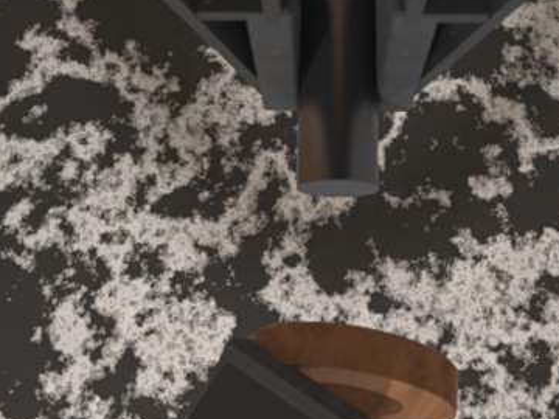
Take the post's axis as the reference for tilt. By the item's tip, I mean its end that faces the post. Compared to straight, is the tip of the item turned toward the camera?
No

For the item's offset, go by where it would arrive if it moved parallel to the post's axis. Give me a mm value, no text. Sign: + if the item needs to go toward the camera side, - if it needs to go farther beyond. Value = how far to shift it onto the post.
5.0

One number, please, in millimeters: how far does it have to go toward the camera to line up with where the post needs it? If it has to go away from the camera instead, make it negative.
+5.0 mm

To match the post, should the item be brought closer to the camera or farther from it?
Closer

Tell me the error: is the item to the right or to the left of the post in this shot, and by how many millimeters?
To the right, 1.9 millimeters

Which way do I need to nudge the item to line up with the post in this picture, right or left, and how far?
Left, 1.9 mm

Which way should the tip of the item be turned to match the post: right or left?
Left

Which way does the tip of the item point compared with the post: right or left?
Right
